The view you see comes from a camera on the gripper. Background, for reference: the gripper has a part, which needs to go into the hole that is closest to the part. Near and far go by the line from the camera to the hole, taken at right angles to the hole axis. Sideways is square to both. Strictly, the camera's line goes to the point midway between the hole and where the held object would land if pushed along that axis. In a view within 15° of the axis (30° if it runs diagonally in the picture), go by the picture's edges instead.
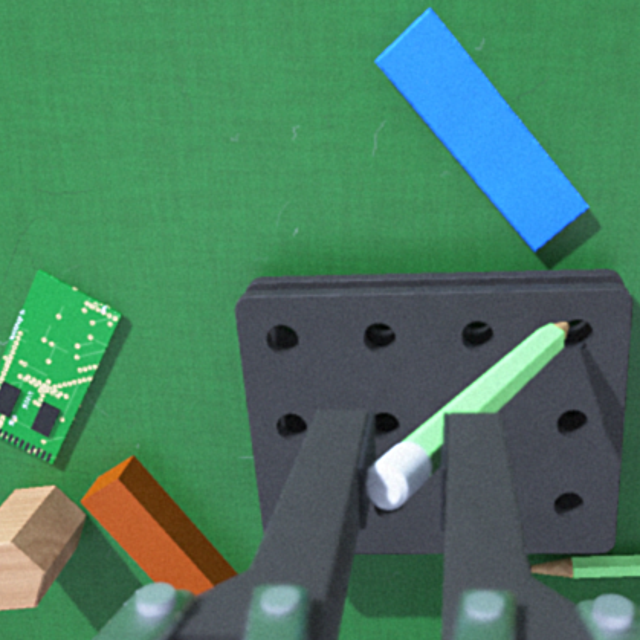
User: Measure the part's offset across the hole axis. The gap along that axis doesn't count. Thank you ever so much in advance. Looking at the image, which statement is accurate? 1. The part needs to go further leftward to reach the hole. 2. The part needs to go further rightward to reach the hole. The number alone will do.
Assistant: 2

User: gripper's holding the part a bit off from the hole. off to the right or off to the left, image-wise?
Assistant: to the left

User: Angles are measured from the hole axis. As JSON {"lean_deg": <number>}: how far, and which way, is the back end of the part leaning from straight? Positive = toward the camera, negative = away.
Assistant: {"lean_deg": 13}

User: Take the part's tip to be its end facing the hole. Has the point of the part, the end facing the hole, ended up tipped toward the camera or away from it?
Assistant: Away from it

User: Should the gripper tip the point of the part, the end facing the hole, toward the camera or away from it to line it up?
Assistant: Toward the camera

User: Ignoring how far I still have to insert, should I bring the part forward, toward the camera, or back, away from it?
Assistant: I should bring it back.

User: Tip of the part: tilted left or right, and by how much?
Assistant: Right by 17°

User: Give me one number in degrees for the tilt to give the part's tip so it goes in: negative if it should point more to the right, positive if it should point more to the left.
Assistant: +17°
